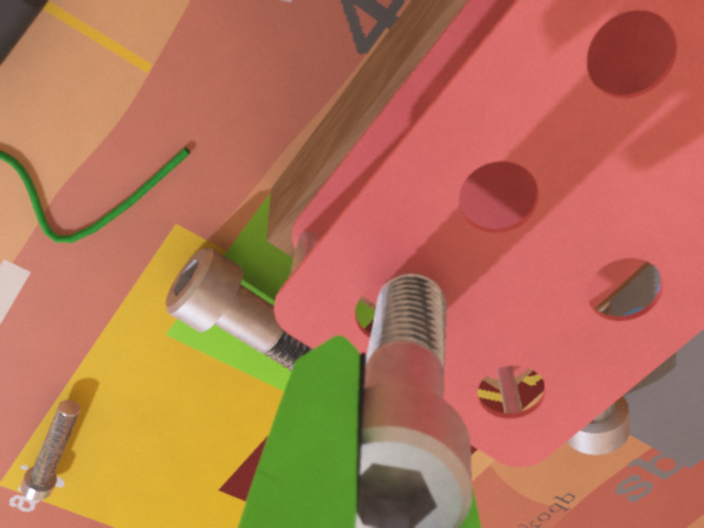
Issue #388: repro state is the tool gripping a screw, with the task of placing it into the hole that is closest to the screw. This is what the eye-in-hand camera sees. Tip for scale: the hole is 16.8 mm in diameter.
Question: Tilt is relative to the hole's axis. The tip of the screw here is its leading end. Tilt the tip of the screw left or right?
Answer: Left

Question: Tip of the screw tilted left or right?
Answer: Right

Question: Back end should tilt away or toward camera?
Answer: away

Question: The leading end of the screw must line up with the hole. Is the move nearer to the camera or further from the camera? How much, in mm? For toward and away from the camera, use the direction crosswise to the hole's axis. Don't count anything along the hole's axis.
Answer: further, 4.0 mm

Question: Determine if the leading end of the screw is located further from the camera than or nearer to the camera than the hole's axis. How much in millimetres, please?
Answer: nearer, 4.0 mm
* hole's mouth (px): (390, 314)
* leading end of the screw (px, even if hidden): (412, 302)
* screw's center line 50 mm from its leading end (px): (397, 435)
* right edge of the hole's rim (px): (426, 314)
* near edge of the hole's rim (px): (389, 284)
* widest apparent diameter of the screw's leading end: 63 px
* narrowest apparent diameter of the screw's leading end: 55 px
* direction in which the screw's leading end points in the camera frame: [0.12, -0.42, 0.90]
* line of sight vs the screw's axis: 27 deg
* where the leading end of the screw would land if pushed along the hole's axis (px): (412, 300)
